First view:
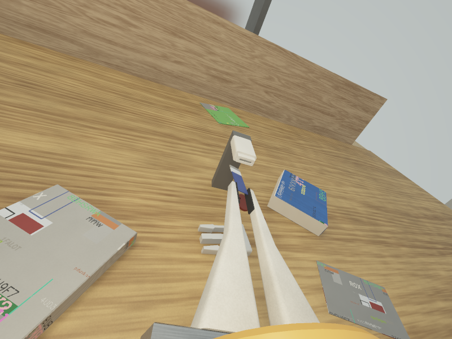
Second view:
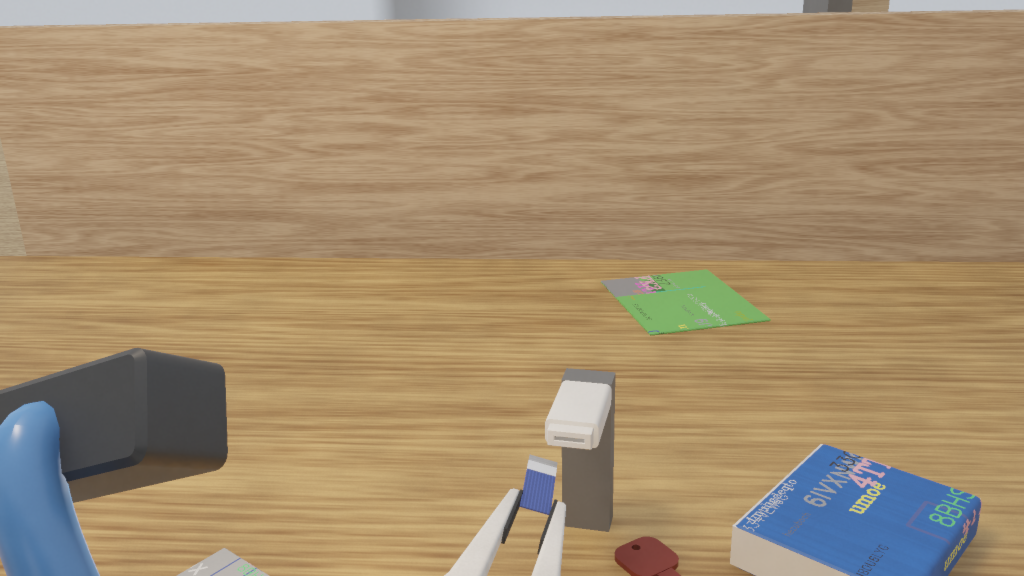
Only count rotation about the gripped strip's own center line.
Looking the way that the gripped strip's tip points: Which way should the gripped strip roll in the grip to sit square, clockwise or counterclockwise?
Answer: Counterclockwise
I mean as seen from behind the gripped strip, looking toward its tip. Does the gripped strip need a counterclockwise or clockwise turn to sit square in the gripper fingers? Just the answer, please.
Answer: Counterclockwise
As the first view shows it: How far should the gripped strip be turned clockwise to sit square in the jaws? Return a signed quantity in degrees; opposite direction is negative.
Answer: -5
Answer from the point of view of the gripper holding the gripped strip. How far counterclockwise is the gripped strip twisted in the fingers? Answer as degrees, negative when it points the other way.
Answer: -5
